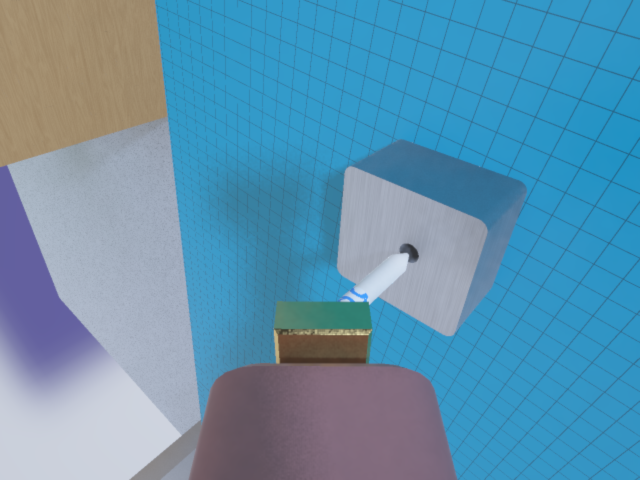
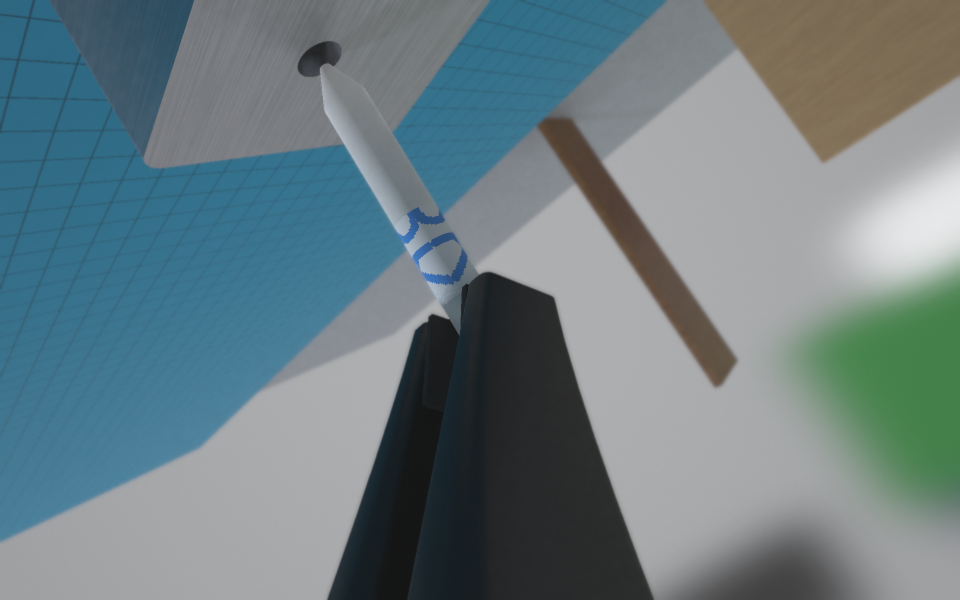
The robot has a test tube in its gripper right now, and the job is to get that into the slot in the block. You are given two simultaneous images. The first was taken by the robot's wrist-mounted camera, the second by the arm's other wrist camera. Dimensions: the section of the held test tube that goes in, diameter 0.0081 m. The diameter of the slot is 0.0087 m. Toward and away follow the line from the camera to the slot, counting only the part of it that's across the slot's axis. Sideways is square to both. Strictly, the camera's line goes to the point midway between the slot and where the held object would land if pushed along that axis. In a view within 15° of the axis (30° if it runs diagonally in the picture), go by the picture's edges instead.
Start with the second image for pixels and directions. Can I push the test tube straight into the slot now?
Yes. It's lined up and straight, so slide it straight in.
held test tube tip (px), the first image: [406, 255]
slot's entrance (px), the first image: [409, 253]
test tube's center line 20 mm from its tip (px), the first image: [378, 280]
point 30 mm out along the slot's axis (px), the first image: [364, 292]
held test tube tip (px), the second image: [325, 67]
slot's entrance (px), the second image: [319, 59]
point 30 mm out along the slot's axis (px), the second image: [408, 198]
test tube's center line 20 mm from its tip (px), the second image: [381, 160]
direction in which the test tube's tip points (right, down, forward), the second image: [-0.52, -0.85, 0.11]
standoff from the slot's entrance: 1.8 mm
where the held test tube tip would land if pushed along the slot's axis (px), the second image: [319, 59]
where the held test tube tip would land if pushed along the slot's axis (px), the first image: [409, 253]
